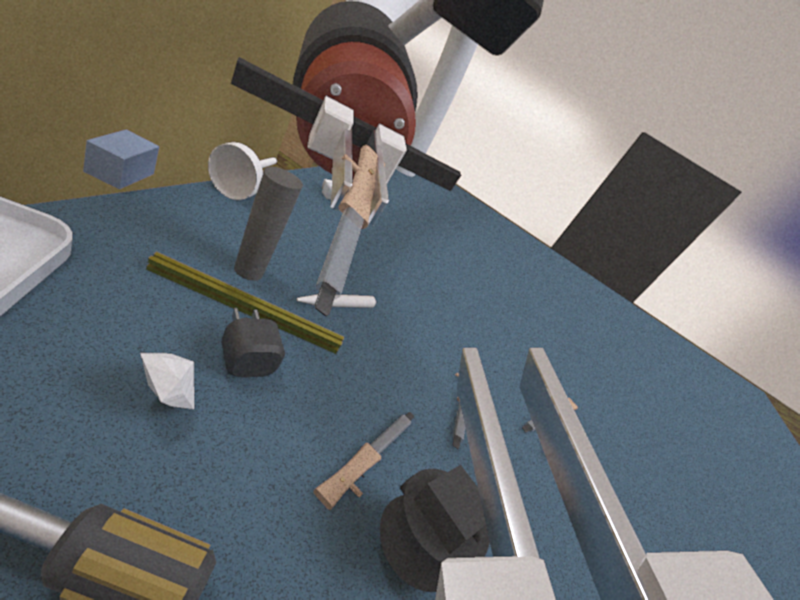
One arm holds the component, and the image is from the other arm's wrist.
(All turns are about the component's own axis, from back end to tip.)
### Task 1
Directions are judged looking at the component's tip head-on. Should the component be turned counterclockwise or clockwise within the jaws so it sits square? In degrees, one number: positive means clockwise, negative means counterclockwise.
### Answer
-17
